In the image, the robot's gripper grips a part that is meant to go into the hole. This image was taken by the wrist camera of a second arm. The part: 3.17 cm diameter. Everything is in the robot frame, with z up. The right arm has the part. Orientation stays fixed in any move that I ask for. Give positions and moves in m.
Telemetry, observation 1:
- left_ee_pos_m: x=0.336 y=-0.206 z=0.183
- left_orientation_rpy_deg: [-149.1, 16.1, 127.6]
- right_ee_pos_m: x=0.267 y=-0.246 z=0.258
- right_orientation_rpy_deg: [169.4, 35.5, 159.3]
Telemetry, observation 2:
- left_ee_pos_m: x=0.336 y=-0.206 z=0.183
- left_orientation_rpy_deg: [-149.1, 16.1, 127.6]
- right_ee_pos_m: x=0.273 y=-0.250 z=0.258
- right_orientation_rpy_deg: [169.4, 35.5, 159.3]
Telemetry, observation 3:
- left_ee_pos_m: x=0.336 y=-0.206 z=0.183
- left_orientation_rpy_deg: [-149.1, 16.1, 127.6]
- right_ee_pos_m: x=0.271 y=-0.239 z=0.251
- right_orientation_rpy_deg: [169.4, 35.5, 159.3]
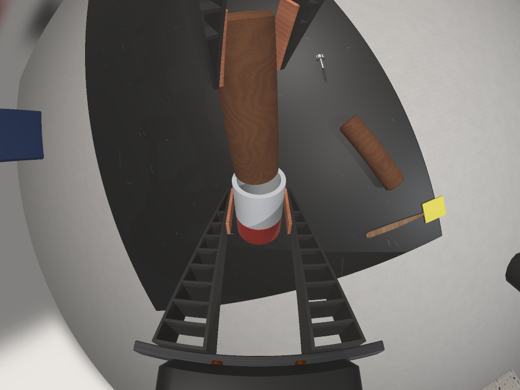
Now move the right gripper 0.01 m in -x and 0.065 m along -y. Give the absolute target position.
x=0.261 y=-0.304 z=0.251
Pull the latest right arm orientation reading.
[169.4, 35.5, 159.3]
